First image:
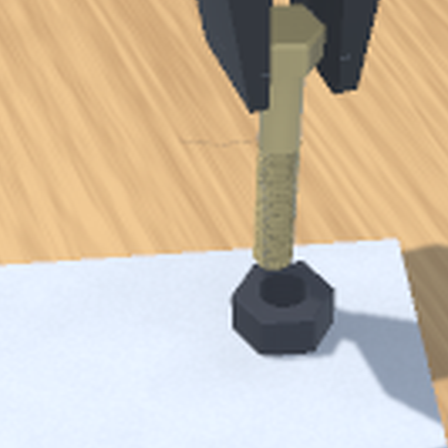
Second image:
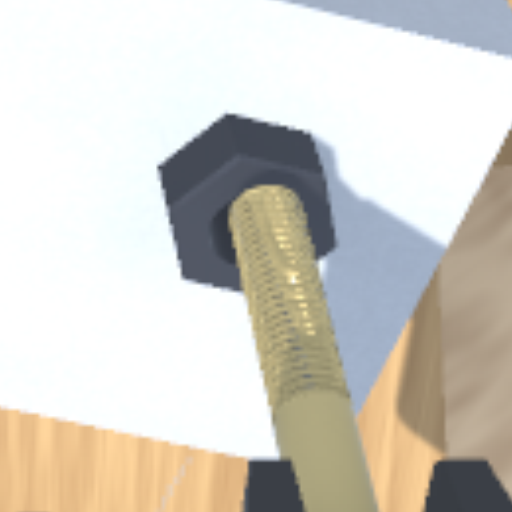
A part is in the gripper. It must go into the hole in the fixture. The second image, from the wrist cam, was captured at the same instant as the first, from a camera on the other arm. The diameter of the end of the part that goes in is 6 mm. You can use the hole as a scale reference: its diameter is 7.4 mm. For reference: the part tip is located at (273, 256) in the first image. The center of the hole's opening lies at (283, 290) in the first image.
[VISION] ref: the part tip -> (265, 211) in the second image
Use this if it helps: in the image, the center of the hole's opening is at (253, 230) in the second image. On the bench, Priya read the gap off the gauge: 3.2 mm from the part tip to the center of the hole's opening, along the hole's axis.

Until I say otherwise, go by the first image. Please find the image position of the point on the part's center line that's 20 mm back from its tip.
(278, 157)

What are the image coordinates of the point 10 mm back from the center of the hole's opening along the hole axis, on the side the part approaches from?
(283, 238)

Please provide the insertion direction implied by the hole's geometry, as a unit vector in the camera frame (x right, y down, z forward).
[0.01, 0.77, 0.63]

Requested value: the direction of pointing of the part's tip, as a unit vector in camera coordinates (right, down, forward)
[-0.02, 0.71, 0.70]

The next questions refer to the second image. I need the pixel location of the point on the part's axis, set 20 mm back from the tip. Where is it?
(306, 389)

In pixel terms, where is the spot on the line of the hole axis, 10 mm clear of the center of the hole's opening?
(273, 303)

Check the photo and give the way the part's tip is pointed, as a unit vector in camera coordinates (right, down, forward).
[0.00, -0.65, 0.76]

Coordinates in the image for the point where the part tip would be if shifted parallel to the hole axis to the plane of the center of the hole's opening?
(259, 189)

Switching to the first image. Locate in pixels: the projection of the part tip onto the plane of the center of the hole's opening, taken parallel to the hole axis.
(273, 272)

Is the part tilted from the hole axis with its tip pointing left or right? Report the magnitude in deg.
2° left

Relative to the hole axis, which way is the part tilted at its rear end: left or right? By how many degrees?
2° right

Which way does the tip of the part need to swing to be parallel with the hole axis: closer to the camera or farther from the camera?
Closer

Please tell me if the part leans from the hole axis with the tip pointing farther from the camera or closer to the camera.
Farther

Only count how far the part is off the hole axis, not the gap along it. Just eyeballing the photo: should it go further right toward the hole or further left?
It should go further right.

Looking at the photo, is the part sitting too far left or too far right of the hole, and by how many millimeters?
Too far left, 1.5 mm

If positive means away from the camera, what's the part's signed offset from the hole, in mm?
+3.9 mm

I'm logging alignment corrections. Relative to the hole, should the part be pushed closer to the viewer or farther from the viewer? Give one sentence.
It should be pushed closer to the viewer.

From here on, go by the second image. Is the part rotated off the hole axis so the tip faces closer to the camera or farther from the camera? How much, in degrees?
6° closer
